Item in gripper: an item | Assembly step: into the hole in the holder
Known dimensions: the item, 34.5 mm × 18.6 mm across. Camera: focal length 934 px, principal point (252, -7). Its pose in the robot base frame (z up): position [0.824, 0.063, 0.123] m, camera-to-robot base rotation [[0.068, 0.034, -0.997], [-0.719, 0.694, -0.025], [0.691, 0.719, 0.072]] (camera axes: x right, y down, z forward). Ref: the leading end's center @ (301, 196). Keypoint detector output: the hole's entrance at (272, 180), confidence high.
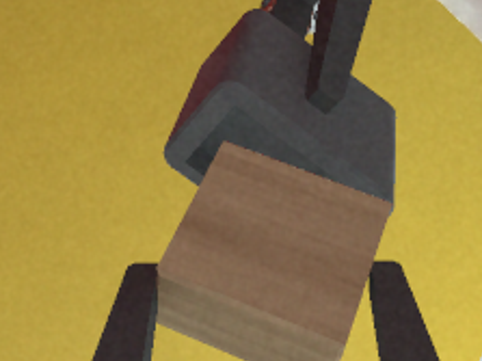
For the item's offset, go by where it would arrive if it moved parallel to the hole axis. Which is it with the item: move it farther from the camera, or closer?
Move it farther from the camera, 9.3 mm.

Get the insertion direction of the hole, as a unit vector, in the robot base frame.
[-0.92, -0.39, -0.10]

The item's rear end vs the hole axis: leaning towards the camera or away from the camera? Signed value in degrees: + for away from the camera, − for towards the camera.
20

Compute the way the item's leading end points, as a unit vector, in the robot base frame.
[-0.70, -0.70, -0.14]

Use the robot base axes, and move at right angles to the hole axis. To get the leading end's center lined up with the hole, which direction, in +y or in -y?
+y

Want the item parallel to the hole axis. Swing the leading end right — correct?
no

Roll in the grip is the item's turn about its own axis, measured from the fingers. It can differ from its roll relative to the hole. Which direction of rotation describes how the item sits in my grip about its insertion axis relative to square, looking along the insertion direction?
Clockwise

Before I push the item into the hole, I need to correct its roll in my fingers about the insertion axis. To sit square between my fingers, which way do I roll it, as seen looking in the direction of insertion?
Counterclockwise

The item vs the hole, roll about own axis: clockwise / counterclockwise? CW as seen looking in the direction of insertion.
counterclockwise

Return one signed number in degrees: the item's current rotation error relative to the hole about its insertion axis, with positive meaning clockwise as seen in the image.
-26

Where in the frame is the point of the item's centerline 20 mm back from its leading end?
(266, 279)

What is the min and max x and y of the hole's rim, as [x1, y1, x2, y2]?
[184, 105, 362, 251]

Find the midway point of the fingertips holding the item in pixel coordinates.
(264, 273)

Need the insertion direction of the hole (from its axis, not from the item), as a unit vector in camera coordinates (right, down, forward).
[0.15, -0.37, 0.92]

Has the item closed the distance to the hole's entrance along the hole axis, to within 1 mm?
no

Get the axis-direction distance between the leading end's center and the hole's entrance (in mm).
17.0

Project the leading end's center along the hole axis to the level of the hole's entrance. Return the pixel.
(309, 151)
